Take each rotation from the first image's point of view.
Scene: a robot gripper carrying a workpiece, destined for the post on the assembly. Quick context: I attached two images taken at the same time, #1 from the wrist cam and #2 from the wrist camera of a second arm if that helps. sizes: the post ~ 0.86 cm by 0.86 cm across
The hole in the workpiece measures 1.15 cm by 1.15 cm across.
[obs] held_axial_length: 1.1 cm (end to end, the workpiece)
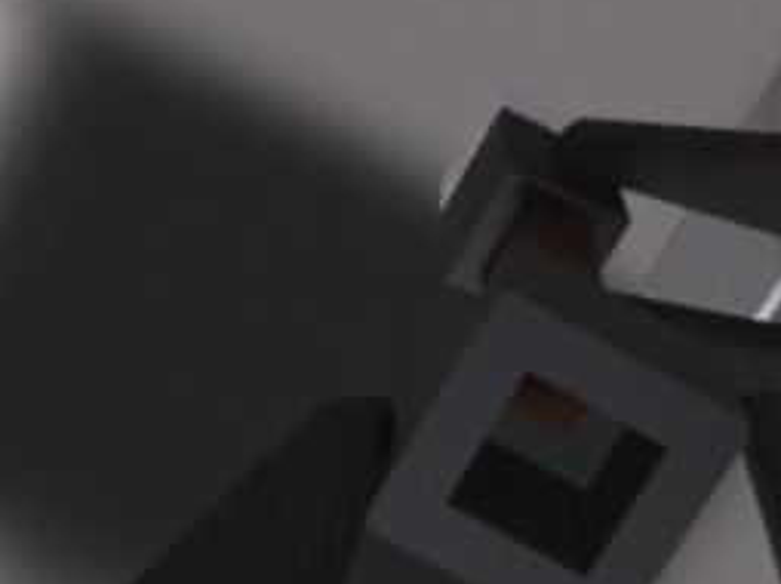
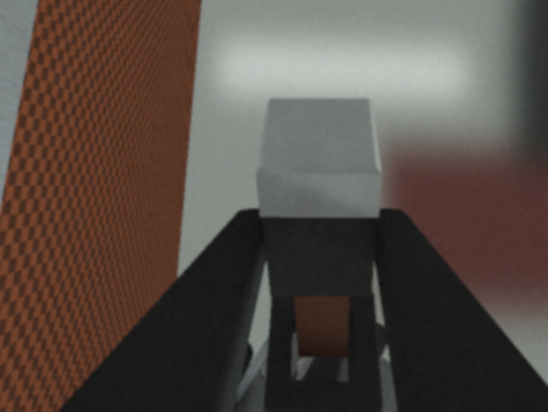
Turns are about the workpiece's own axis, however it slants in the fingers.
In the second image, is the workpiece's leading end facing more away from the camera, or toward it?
toward
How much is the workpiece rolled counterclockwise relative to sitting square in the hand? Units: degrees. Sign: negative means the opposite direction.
-31
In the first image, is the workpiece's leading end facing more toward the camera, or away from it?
away
